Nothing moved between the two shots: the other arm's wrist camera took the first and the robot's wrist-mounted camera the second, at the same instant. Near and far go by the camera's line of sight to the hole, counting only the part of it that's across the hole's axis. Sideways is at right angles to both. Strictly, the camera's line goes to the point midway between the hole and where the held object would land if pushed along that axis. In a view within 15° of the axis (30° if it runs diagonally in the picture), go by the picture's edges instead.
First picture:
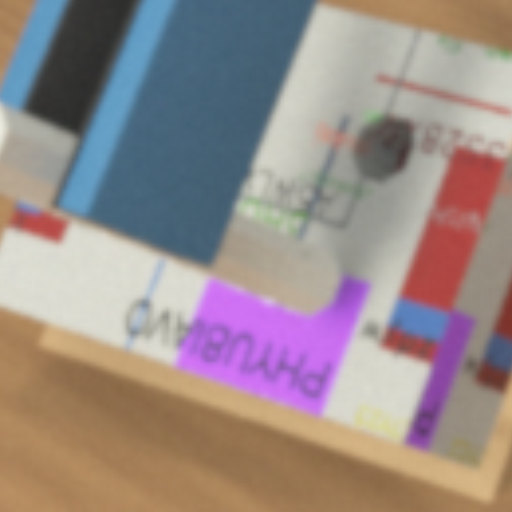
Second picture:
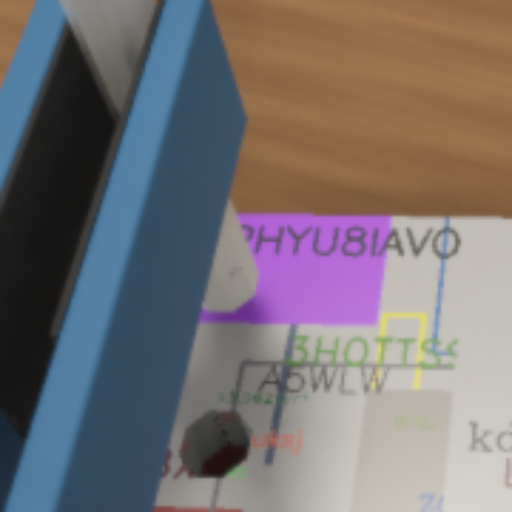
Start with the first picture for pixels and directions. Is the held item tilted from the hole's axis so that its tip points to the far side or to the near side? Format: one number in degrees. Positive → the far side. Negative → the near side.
1
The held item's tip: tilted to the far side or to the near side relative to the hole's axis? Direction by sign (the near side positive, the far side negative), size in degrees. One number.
-1
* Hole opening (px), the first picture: [383, 147]
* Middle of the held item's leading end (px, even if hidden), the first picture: [313, 283]
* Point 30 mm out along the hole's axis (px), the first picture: [229, 66]
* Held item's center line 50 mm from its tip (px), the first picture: [26, 159]
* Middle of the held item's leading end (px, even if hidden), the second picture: [227, 286]
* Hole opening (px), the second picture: [216, 443]
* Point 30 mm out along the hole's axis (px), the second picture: [151, 305]
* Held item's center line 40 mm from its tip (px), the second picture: [136, 70]
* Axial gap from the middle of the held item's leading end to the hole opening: 4.8 mm
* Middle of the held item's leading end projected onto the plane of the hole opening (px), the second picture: [235, 306]
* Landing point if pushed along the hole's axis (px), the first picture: [336, 293]
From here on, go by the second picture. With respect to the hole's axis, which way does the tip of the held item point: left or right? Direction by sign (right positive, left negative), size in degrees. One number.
1
